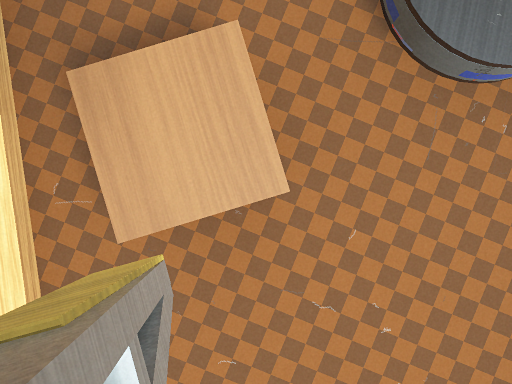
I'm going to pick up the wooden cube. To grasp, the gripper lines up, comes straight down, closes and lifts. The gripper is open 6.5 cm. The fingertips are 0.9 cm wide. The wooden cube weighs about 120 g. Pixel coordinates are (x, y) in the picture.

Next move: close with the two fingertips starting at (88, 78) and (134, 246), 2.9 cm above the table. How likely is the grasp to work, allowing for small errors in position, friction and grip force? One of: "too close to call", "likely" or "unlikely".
too close to call
